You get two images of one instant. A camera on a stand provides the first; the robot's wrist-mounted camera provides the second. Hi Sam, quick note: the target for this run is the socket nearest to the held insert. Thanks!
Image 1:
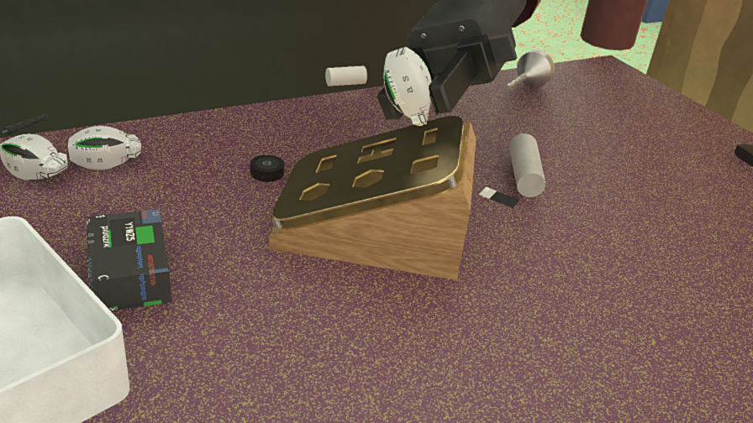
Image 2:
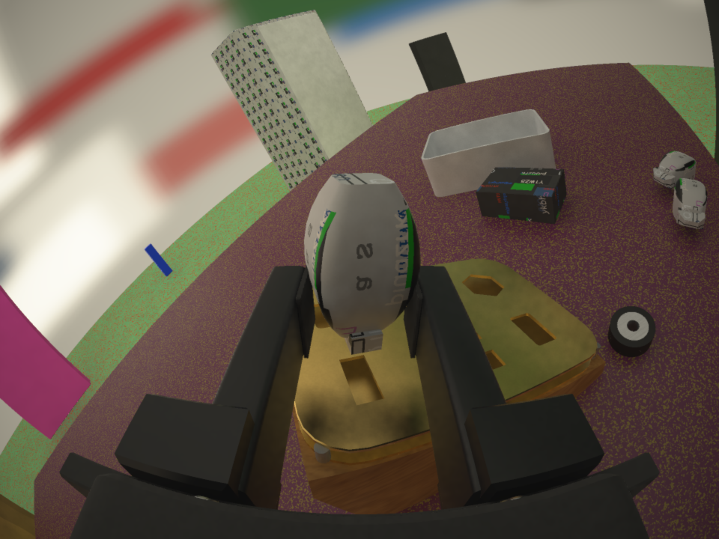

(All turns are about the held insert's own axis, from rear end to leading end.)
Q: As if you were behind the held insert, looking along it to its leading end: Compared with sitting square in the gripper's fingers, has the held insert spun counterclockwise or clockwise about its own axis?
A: Counterclockwise
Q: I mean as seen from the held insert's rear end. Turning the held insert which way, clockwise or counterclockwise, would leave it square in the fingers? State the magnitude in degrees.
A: Clockwise, 17.0°
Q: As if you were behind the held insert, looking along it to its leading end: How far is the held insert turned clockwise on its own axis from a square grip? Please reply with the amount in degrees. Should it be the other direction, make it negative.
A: -17.0
